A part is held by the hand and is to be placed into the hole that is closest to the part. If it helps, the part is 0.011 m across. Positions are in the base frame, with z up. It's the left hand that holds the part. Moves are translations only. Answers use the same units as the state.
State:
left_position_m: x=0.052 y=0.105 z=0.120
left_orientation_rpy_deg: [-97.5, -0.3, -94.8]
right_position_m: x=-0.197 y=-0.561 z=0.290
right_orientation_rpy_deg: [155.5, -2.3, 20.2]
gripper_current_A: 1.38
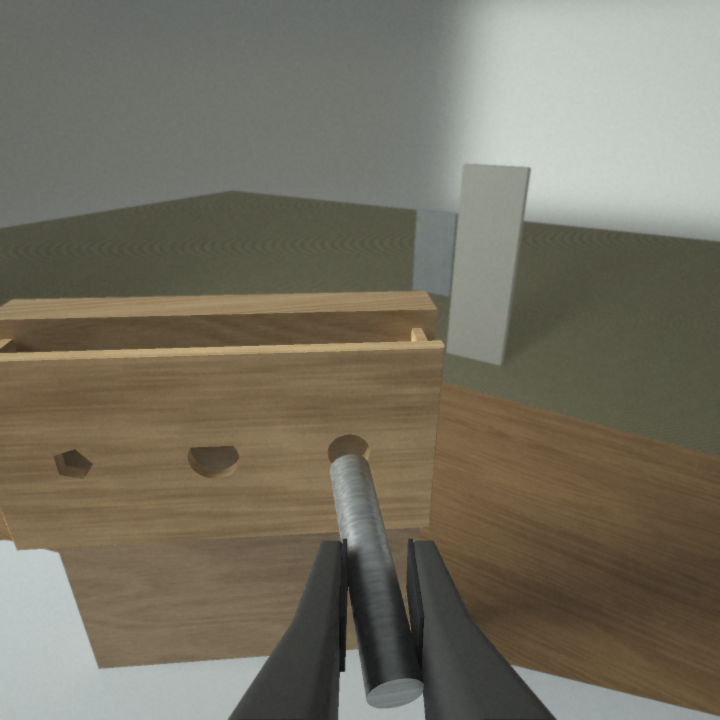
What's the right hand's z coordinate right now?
0.290
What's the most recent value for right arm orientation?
[155.5, -2.3, 20.2]
